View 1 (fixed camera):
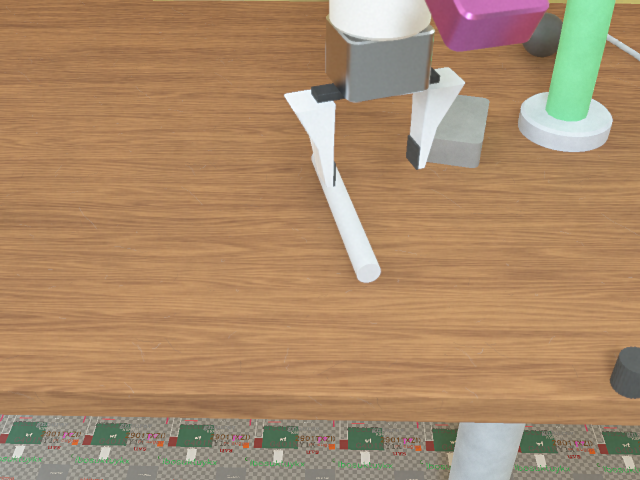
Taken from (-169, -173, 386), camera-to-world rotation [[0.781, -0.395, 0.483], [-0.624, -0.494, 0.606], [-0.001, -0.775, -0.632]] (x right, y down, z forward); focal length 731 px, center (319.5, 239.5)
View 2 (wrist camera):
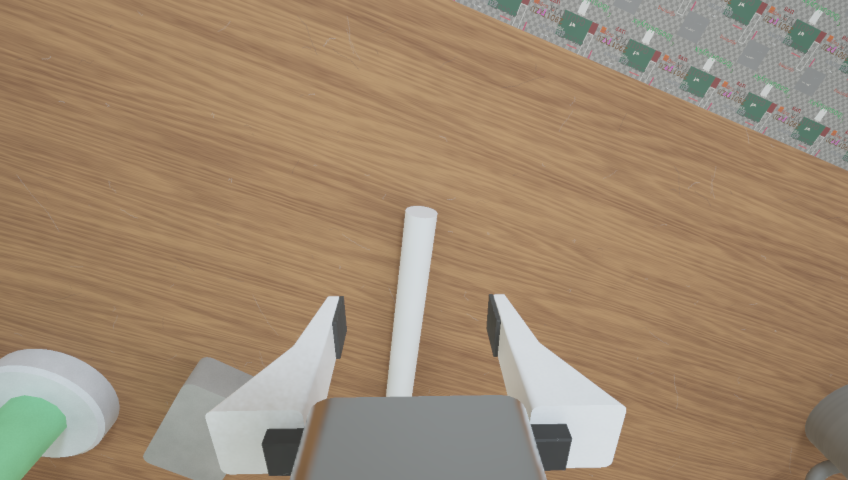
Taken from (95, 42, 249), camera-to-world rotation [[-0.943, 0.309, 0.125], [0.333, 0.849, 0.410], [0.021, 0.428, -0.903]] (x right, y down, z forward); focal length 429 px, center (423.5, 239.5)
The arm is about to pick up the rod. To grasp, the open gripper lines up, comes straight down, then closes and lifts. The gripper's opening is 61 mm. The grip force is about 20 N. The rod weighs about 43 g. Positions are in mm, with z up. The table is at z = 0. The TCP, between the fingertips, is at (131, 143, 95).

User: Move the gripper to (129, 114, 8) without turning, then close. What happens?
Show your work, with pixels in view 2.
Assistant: Open fingertips: (349, 185) and (453, 184)
Their height above the table: 8 mm
Way in: clear.
Between the pads: nothing. They close 6 mm to the side of it.
Answer: The fingers miss it, and close on air.
